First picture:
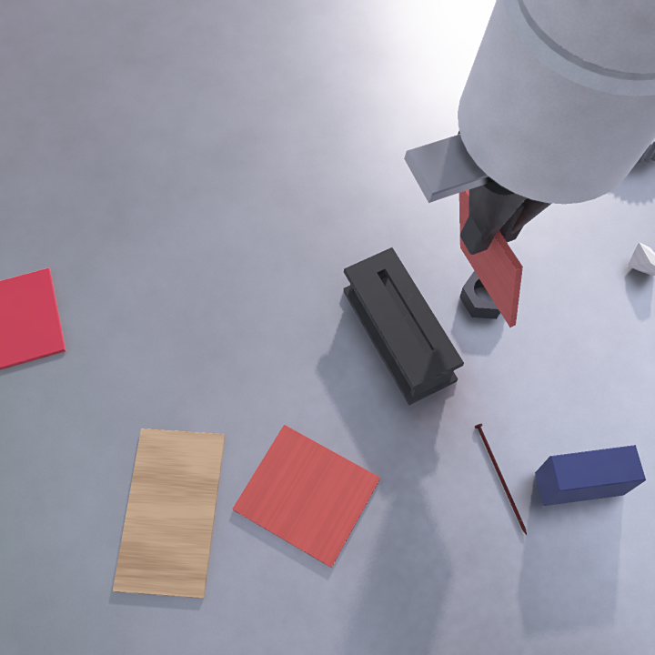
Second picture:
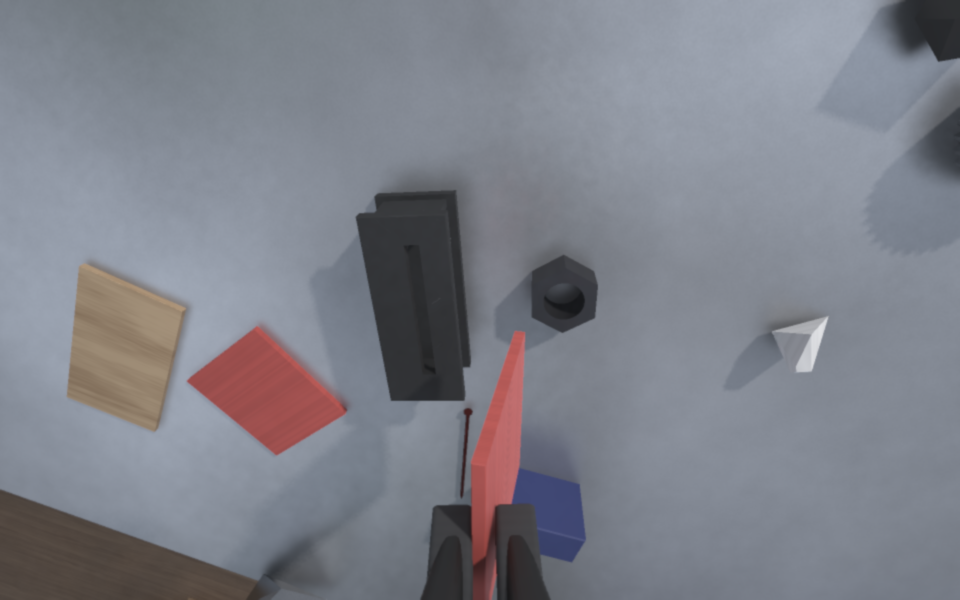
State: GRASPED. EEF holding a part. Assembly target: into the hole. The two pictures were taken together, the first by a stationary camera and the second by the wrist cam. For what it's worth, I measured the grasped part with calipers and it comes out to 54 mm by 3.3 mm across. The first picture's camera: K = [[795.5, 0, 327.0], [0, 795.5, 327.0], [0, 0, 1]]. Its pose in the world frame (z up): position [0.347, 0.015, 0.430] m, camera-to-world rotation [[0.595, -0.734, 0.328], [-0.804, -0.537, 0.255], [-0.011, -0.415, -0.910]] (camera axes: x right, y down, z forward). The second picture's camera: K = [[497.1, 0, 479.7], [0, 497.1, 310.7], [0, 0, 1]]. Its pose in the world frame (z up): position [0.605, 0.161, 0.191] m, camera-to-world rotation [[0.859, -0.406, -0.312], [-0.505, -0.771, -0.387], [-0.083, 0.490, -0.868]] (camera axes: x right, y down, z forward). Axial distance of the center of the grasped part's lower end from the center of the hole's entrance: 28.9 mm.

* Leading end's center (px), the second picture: [517, 401]

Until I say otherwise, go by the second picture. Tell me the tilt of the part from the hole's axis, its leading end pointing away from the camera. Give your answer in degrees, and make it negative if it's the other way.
3
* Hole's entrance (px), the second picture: [420, 314]
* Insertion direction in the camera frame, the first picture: [0.01, 0.42, 0.91]
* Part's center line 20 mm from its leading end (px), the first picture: [487, 266]

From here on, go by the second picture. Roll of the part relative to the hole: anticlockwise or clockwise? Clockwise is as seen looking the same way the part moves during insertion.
Clockwise
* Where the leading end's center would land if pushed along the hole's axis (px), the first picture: [478, 309]
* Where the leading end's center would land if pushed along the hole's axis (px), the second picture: [518, 353]
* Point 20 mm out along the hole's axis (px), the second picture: [410, 343]

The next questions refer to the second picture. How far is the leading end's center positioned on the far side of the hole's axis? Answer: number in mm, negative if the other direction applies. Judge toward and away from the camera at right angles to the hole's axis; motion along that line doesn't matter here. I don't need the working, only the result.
9

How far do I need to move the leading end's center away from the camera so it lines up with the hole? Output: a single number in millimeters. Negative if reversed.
-9
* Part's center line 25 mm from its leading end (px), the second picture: [504, 450]
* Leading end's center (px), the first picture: [487, 285]
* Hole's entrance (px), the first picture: [404, 310]
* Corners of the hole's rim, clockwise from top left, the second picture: [403, 245], [419, 244], [436, 374], [422, 374]
